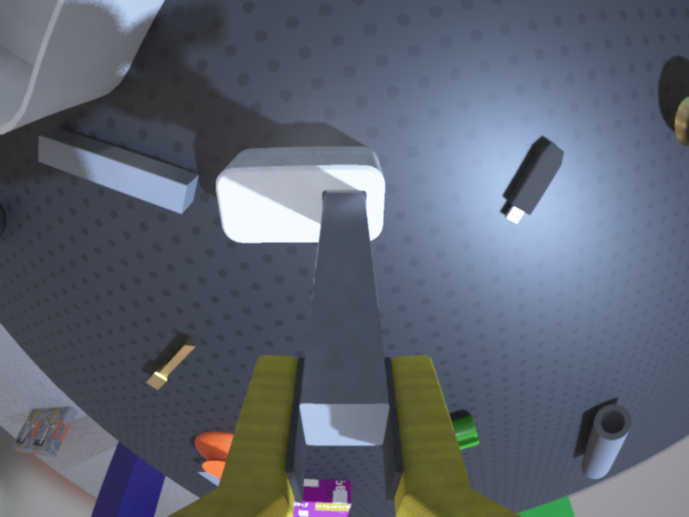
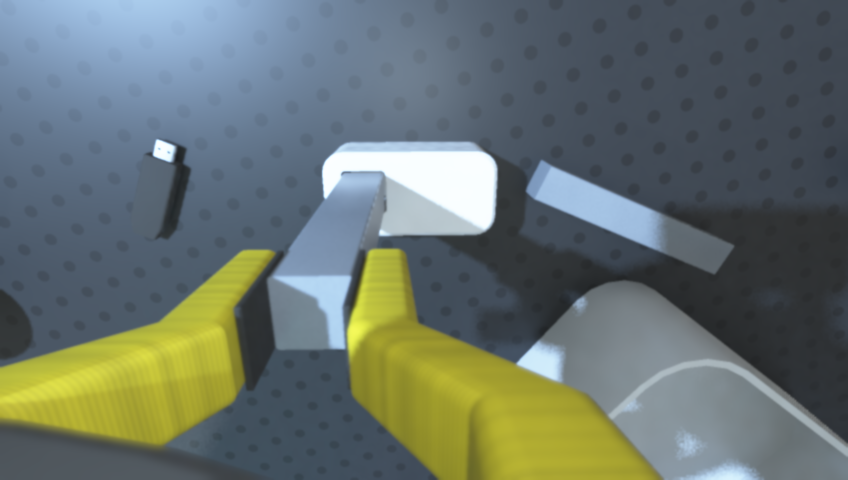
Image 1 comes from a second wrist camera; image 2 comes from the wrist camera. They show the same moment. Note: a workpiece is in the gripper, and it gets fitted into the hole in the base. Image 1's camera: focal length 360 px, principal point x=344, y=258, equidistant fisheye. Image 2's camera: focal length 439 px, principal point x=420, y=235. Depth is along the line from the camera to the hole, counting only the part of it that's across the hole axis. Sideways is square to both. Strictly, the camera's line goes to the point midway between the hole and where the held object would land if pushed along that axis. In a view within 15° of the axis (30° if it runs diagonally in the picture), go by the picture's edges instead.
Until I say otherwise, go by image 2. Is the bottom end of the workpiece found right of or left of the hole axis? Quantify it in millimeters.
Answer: 0 mm
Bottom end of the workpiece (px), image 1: x=344, y=210
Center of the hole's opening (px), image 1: x=344, y=210
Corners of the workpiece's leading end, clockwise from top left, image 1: x=324, y=192, x=364, y=192, x=363, y=228, x=325, y=228
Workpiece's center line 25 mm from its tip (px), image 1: x=344, y=246
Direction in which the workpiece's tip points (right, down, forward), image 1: [0.00, -0.54, 0.84]
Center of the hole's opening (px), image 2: x=363, y=192
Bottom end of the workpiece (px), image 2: x=363, y=192
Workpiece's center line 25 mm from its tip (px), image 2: x=355, y=213
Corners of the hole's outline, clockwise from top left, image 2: x=340, y=171, x=385, y=170, x=386, y=213, x=343, y=213
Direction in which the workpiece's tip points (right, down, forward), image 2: [-0.02, -0.33, 0.94]
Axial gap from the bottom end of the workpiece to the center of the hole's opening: 0 mm
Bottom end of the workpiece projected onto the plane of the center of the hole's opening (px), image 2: x=363, y=192
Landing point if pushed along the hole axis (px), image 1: x=344, y=210
